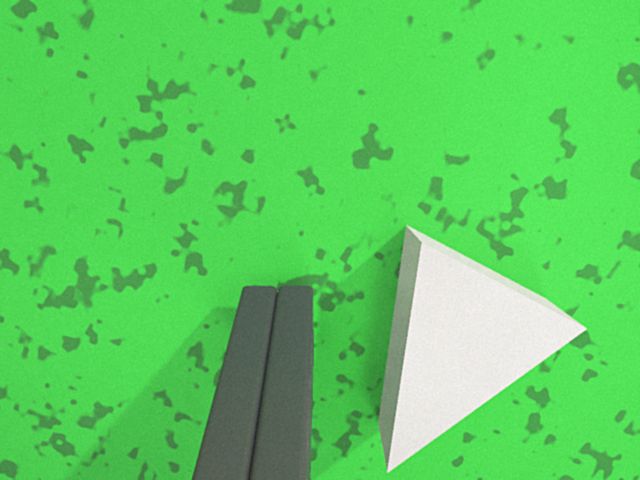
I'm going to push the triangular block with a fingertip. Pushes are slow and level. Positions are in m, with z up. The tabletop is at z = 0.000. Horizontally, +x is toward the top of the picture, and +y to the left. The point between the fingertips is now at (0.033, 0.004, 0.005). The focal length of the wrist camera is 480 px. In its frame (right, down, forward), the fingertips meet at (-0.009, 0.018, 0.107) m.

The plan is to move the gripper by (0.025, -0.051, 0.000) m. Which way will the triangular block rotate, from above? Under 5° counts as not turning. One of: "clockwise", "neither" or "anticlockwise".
clockwise

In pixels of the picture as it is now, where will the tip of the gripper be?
(519, 212)

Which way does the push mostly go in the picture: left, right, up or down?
right

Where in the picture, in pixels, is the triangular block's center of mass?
(452, 334)

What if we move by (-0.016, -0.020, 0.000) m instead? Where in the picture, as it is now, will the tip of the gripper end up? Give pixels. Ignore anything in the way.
(369, 389)

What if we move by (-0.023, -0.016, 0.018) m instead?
(354, 469)
